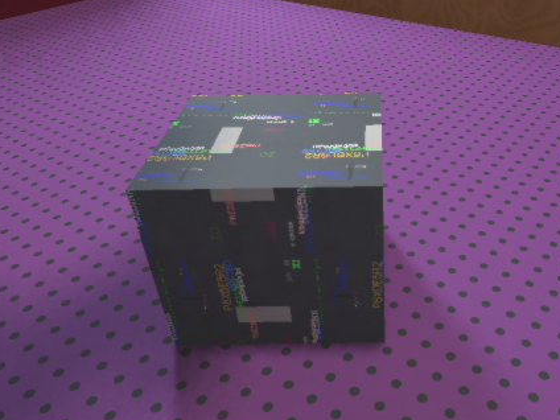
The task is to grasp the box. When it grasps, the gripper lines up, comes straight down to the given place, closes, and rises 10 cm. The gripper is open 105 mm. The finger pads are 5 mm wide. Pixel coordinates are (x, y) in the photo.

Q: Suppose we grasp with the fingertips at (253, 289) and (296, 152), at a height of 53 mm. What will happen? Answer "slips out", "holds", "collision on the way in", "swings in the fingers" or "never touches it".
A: collision on the way in
